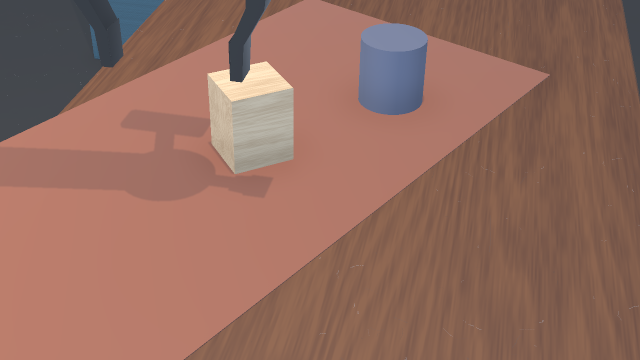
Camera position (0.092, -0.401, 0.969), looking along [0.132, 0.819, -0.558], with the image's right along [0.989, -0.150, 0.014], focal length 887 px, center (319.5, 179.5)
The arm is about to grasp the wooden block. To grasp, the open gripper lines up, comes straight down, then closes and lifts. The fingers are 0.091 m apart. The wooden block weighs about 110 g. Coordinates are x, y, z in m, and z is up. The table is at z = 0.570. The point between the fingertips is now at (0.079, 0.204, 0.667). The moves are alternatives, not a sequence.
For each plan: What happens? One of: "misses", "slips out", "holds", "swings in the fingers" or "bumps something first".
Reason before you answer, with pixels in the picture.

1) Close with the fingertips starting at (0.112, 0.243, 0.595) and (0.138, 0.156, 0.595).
Open fingertips: (221, 123) and (261, 179)
Their height above the table: 0.025 m
Way in: a finger hits the wooden block at (212, 79).
Answer: bumps something first

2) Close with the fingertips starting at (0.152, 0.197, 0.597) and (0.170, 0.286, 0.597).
Open fingertips: (274, 146) and (284, 92)
Their height above the table: 0.027 m
Way in: clear.
The fingers overlap it by 0.040 m from their tips.
They meet a corner or a slope.
That's too steep for friction to hold.
Answer: slips out
